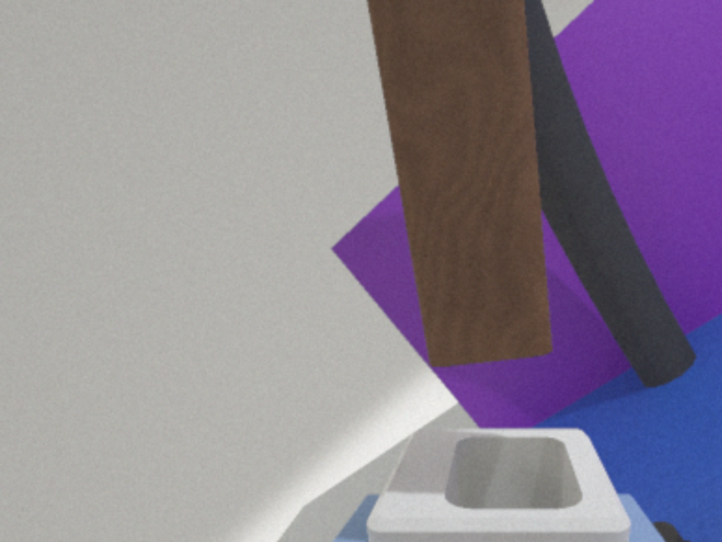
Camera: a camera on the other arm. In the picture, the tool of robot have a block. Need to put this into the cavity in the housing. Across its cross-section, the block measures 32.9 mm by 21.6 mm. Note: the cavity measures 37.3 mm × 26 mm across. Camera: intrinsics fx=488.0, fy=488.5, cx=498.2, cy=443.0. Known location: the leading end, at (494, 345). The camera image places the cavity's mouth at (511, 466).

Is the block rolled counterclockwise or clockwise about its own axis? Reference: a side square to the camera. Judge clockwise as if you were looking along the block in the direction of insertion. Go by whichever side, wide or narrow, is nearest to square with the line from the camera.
clockwise

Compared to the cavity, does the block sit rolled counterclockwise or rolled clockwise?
clockwise

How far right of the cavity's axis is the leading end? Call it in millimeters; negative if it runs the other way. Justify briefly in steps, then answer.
Leading end at (494, 345), cavity at (511, 466)
Gap along the axis ≈ 25.3 mm
Pushed straight in, it lands at (495, 462)
Its miss has a component of 16.8 px left
Scale that way ≈ 4.65 px/mm
Offset = 16.8 / 4.65 = 3.6 mm
Answer: -3.6

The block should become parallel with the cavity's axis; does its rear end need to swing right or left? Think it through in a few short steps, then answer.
Leading end at (494, 345)
50 mm back along its center line: (457, 37)
If it were straight, that would be at (494, 34)
The difference has a component of 37.1 px left
At about 6.17 px/mm, that's 37.1 / 6.17 = 6.0 mm
Its rear end leans asin(6.0 / 50) = 7° that way, so its leading end points right
Answer: right
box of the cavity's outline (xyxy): [441, 436, 587, 509]
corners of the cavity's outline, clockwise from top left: (457, 436), (562, 436), (587, 509), (441, 509)
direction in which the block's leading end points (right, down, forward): [0.12, 0.93, 0.35]
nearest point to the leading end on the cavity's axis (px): (513, 347)
